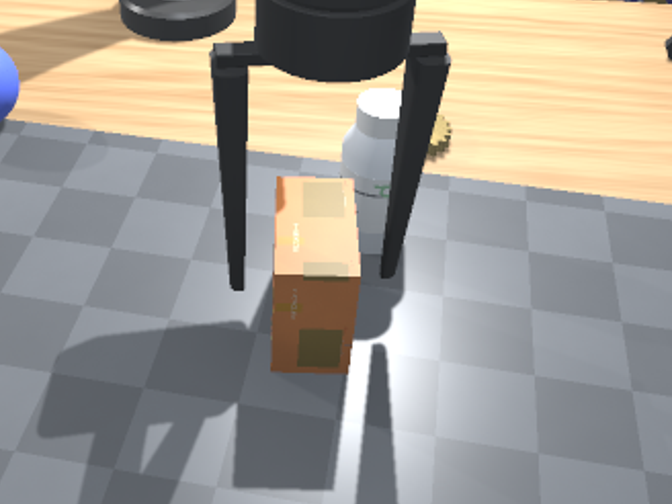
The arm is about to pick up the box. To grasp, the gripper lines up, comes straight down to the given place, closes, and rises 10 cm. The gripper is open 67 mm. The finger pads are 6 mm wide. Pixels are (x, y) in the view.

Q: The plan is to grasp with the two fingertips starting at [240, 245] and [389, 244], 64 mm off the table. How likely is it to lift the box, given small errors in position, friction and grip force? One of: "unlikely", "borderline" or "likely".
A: borderline
